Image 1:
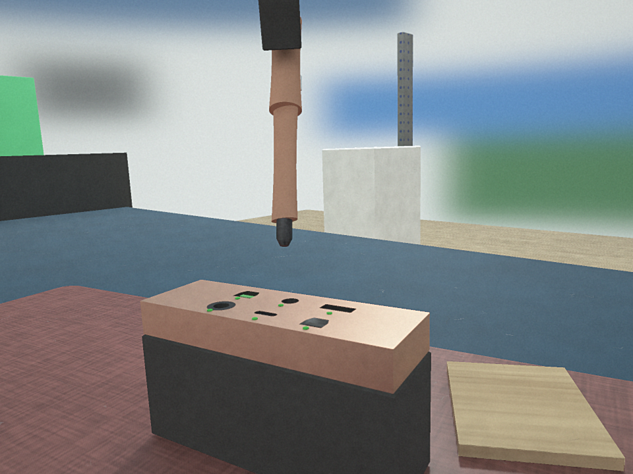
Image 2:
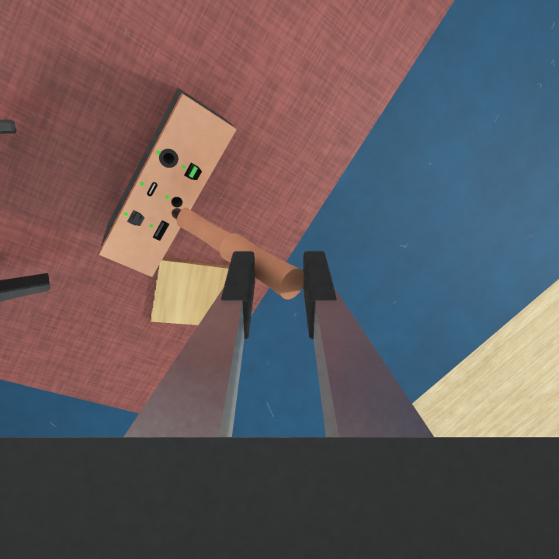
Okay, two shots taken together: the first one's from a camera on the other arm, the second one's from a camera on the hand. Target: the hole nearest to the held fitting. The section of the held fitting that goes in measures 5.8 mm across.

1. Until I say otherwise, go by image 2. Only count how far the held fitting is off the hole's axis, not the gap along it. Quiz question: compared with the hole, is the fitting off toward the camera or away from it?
Toward it
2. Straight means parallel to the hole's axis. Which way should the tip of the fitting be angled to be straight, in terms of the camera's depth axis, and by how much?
Away from the camera, 3.0°
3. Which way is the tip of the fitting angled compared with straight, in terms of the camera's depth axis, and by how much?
Toward the camera, 3.0°
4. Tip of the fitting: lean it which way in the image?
Right
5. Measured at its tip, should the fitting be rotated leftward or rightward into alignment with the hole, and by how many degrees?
Rightward, 25.3°
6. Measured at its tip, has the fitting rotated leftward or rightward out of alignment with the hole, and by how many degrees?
Leftward, 25.3°
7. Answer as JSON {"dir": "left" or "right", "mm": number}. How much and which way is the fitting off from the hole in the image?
{"dir": "left", "mm": 2}
